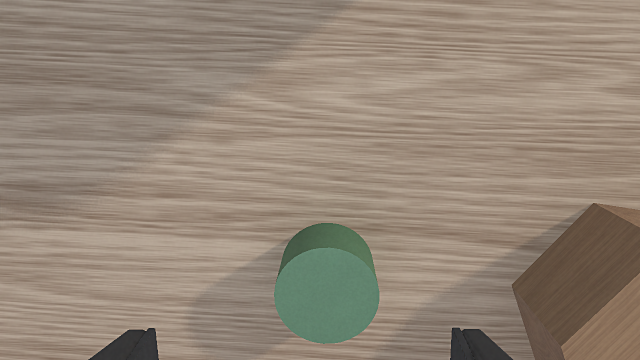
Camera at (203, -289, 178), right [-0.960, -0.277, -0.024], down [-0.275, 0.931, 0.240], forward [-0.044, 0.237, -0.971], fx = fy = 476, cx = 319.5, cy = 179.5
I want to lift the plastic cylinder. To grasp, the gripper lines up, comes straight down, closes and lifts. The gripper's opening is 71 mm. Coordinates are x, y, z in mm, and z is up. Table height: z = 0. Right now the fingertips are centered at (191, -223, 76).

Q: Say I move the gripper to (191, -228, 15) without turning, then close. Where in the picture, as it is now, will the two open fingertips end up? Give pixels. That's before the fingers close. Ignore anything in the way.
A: (218, 238) and (414, 236)

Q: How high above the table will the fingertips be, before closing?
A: 15 mm

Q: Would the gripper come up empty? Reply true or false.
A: true

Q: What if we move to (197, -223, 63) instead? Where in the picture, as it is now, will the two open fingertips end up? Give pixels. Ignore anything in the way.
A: (151, 313) and (415, 312)

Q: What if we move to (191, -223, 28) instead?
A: (207, 266) and (416, 264)
